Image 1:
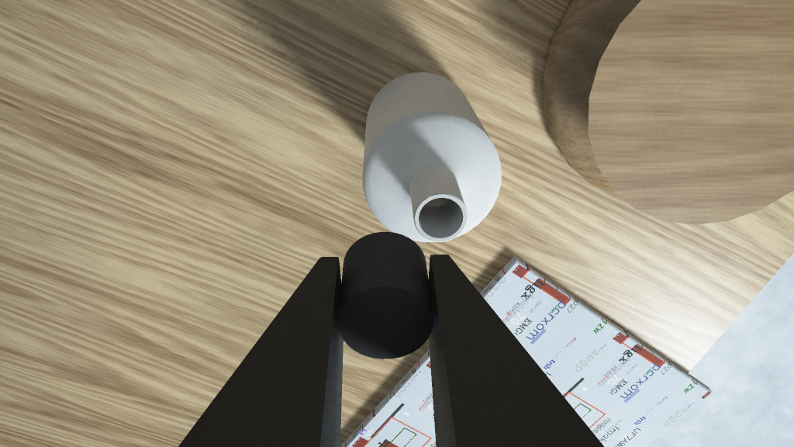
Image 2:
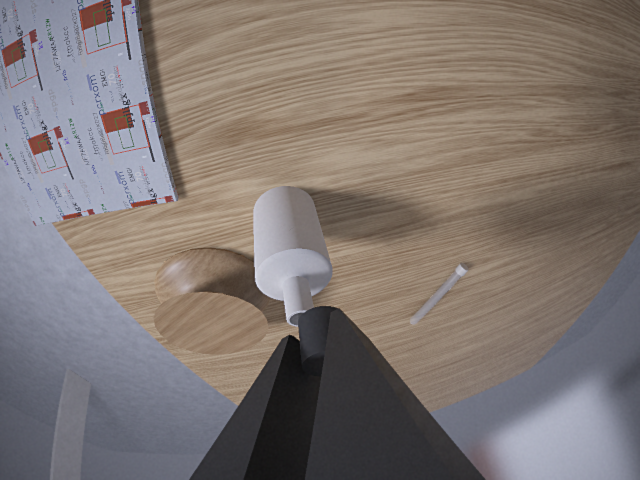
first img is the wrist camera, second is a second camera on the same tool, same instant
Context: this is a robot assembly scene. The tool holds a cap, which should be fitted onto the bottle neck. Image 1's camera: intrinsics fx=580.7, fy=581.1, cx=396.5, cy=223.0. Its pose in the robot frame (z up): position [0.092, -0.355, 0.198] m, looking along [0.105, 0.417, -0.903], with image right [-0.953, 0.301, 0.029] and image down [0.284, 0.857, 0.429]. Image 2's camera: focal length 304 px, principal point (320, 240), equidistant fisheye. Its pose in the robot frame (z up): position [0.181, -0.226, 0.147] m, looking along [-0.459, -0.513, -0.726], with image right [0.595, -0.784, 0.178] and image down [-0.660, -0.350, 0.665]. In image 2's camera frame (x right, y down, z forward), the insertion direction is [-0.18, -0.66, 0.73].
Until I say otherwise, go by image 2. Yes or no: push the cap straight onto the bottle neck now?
No. Tilt the cap's back end 3° to the right and 5° further from the camera, pivoting on its leading end. Move the cap 8.0 mm to the left and 12.3 mm further from the camera. Then slide it straight on.
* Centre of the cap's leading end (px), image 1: (384, 266)
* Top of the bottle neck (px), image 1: (440, 218)
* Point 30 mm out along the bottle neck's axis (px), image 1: (456, 286)
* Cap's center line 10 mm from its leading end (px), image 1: (385, 294)
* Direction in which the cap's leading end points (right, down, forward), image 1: [-0.03, -0.52, 0.85]
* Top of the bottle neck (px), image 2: (301, 319)
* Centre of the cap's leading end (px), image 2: (321, 320)
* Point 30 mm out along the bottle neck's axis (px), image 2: (313, 383)
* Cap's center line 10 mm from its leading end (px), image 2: (325, 342)
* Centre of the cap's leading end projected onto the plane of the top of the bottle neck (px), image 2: (317, 299)
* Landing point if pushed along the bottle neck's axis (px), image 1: (384, 244)
